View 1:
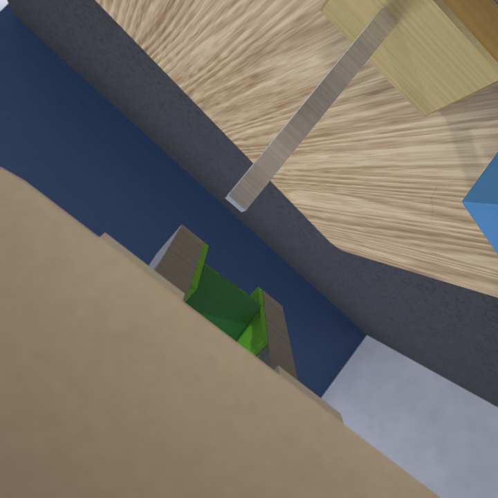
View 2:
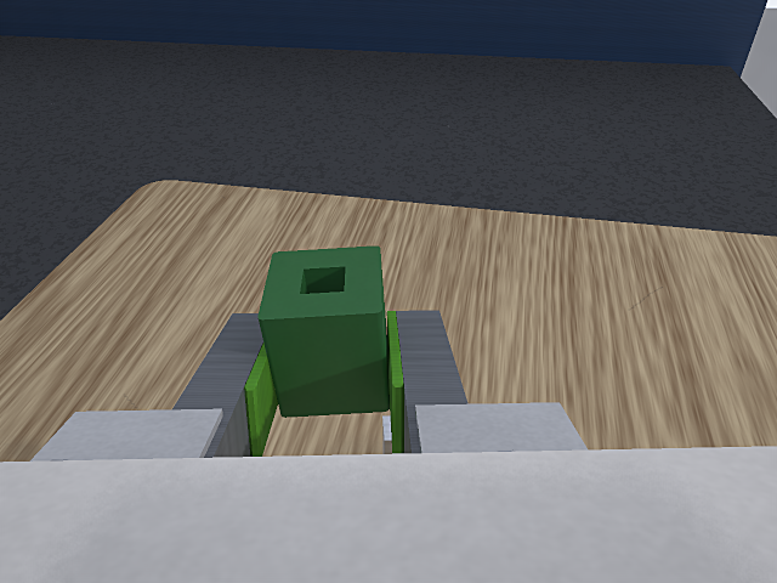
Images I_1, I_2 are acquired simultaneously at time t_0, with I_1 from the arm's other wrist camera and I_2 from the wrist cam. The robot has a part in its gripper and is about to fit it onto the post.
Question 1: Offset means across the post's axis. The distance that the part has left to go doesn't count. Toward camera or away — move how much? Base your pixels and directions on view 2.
2.8 mm away from the camera.
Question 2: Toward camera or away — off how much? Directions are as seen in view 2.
2.8 mm toward the camera.
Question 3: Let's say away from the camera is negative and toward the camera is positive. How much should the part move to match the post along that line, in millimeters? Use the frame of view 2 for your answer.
-2.8 mm
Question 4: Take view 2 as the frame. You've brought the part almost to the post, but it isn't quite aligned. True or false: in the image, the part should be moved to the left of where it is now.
False
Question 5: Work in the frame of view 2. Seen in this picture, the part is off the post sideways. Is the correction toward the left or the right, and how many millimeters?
Toward the right, 11.1 mm
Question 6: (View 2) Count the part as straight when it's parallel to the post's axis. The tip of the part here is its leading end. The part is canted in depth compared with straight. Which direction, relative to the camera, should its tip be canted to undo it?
Away from the camera
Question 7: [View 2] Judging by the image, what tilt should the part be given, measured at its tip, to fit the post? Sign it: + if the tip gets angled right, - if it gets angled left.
-3.1°
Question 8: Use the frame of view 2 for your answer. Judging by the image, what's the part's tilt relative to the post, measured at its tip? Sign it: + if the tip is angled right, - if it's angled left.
3.1°
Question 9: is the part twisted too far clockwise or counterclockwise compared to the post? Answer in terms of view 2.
clockwise
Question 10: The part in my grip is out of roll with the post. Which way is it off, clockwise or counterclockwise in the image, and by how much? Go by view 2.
Clockwise, by 2.2°.
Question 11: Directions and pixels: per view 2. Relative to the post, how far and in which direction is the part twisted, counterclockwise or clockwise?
It's twisted 2.2° clockwise.
